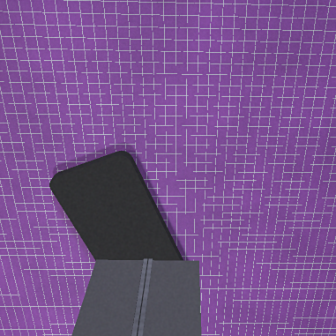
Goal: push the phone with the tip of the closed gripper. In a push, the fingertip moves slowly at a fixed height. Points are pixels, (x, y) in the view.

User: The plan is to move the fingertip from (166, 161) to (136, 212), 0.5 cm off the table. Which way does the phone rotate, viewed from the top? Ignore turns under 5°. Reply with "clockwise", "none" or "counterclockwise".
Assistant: counterclockwise
